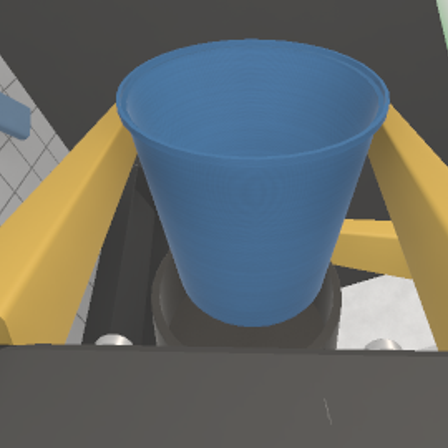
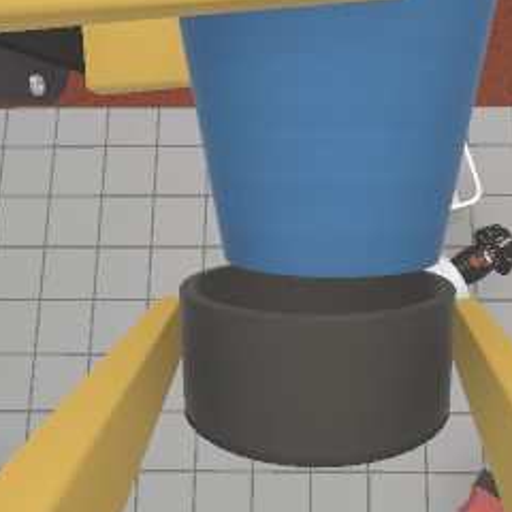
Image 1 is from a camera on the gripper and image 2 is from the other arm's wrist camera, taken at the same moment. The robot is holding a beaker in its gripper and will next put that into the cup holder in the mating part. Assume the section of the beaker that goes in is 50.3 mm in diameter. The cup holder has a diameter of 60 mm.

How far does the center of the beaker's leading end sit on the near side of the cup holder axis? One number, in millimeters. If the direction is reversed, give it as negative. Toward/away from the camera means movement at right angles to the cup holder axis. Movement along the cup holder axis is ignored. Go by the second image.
2.1
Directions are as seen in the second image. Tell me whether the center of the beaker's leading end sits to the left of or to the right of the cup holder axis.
right
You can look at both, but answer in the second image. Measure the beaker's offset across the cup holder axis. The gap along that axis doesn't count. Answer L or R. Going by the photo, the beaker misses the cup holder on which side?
R
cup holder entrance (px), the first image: (246, 282)
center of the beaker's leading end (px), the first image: (251, 260)
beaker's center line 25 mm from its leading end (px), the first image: (251, 204)
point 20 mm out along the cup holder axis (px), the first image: (245, 239)
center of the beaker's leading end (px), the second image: (331, 255)
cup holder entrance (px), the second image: (317, 280)
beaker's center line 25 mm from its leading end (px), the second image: (332, 147)
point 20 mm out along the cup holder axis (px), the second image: (317, 198)
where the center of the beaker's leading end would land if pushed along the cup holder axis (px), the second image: (331, 282)
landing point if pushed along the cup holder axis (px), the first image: (251, 274)
